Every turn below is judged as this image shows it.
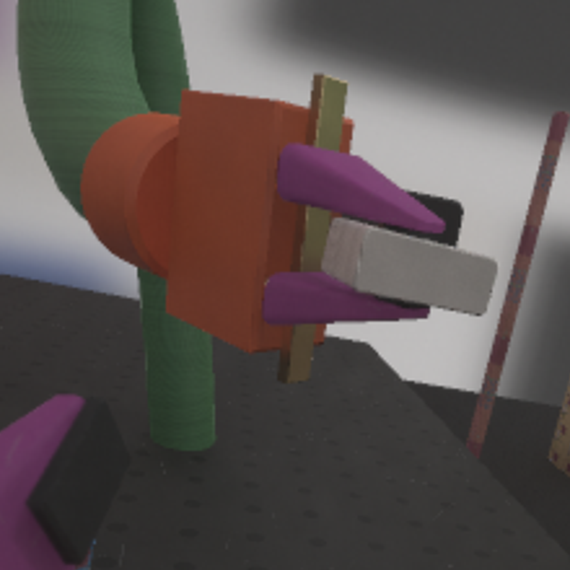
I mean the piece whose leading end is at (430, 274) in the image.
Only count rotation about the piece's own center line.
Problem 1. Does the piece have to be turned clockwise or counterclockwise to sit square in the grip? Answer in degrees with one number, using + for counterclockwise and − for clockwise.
6

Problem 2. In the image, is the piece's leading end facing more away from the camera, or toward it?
Toward

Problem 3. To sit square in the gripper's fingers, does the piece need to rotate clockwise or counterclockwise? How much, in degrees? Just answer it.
6° counterclockwise
